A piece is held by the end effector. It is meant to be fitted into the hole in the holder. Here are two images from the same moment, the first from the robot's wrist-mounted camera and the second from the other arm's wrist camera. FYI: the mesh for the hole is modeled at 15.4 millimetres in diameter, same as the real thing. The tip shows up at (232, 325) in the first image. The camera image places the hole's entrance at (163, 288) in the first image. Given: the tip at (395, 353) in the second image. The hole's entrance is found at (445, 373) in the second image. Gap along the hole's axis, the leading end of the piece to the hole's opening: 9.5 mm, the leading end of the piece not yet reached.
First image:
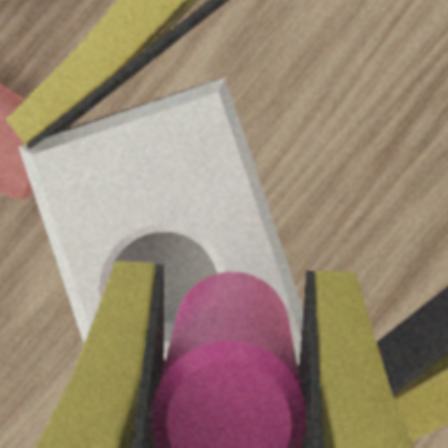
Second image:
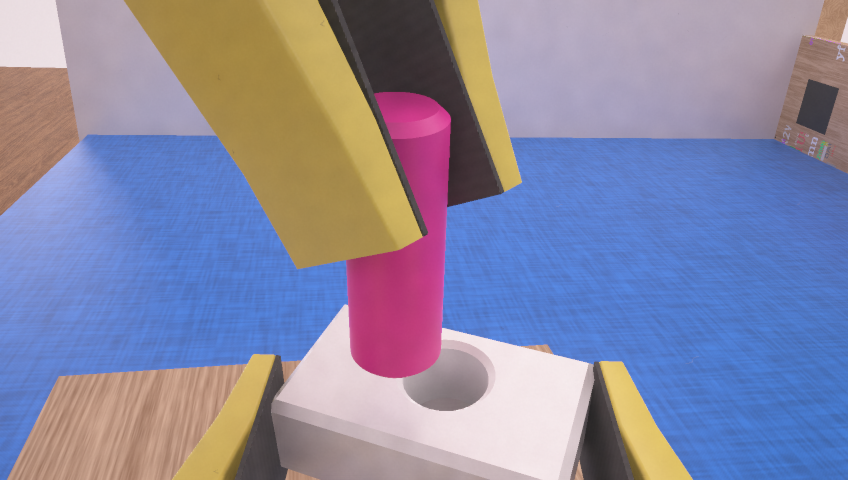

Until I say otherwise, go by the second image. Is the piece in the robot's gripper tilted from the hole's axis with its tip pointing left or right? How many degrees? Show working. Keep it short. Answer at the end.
Tip at (395, 353)
30 mm back along its center line: (395, 189)
If it were straight, that would be at (386, 193)
The difference has a component of 8.6 px right
At about 7.18 px/mm, that's 8.6 / 7.18 = 1.2 mm
Its back end leans asin(1.2 / 30) = 2° that way, so its tip points left
Answer: 2° left
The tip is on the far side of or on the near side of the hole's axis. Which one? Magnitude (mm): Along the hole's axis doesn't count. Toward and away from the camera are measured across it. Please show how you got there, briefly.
Tip at (395, 353), hole at (445, 373)
Gap along the axis ≈ 9.5 mm
Pushed straight in, it lands at (398, 394)
Its miss has a component of 20.0 px to the near side
Scale that way ≈ 4.2 px/mm
Offset = 20.0 / 4.2 = 4.8 mm
Answer: 4.8 mm to the near side
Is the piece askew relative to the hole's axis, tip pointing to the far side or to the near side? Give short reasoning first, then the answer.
If it were straight, the piece would be seen about 47° from end-on
It's seen about 49° from end-on
Its back end leans 49 - 47 = 2° to the far side, so its tip points to the near side
Answer: near side
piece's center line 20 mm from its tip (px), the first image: (231, 364)
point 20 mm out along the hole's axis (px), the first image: (161, 319)
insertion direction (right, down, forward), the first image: [-0.03, 0.03, 1.00]
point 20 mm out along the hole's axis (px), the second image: (445, 283)
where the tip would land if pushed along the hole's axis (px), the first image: (229, 310)
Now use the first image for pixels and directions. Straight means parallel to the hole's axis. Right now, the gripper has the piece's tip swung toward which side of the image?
Right
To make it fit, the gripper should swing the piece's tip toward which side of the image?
Left
